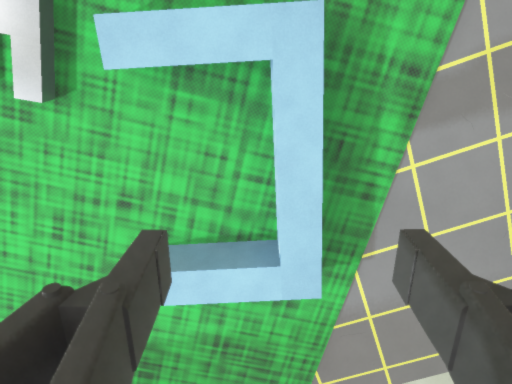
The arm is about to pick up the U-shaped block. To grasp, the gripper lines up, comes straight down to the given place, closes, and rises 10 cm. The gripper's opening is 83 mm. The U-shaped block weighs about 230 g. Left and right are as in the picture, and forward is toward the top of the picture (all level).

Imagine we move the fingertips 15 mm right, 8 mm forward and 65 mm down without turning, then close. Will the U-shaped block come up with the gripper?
No

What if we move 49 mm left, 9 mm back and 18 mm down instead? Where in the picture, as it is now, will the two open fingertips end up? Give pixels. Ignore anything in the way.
(63, 252) and (261, 252)

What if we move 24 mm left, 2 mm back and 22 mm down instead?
(123, 234) and (320, 233)

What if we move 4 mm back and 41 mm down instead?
(188, 218) and (364, 218)
